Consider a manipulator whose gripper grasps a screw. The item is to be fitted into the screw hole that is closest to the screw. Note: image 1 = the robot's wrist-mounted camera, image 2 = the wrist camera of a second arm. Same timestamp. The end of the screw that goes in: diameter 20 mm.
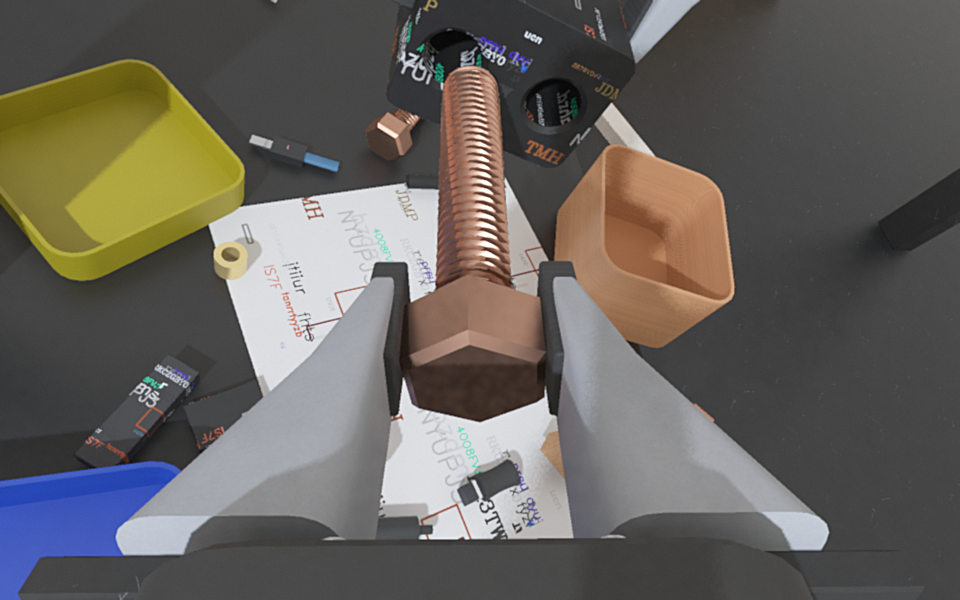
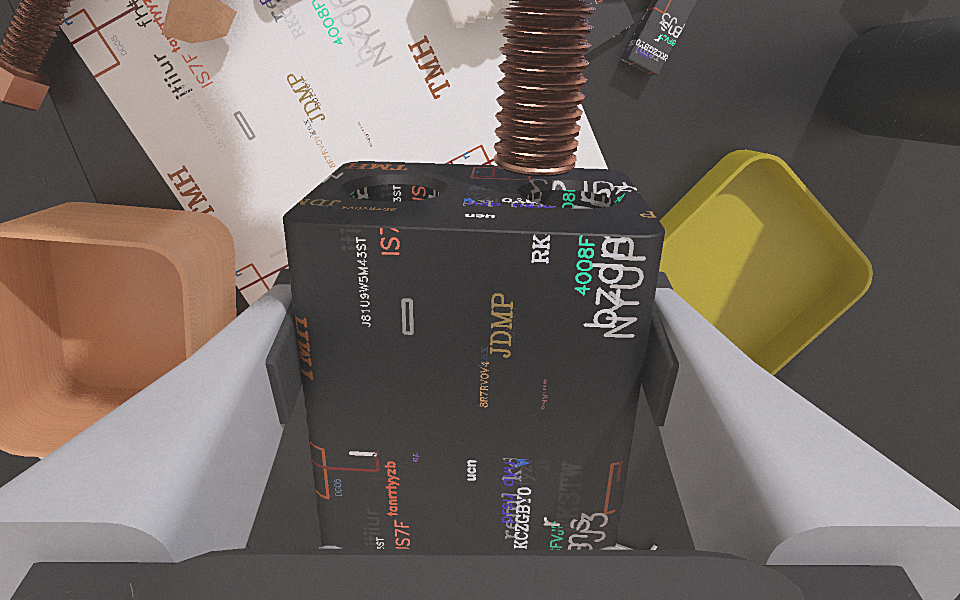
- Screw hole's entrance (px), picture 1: [452, 61]
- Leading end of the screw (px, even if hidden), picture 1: [470, 90]
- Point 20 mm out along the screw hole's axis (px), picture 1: [451, 97]
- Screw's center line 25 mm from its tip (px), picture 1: [471, 130]
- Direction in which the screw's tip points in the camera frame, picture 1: [-0.02, -0.76, 0.65]
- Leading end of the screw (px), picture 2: [534, 164]
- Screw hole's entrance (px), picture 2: [571, 193]
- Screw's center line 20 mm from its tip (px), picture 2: [542, 75]
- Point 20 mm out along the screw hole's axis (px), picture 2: [579, 103]
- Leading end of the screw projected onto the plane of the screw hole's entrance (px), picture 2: [532, 187]
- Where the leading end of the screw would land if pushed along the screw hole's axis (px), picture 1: [470, 80]
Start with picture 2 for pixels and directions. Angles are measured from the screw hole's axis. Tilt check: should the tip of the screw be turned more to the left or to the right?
right
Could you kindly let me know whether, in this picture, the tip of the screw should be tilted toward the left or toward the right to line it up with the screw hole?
The tip should be tilted toward the right.
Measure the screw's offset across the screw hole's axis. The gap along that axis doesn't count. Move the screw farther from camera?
No
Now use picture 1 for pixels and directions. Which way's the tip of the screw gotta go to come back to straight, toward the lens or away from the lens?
Toward
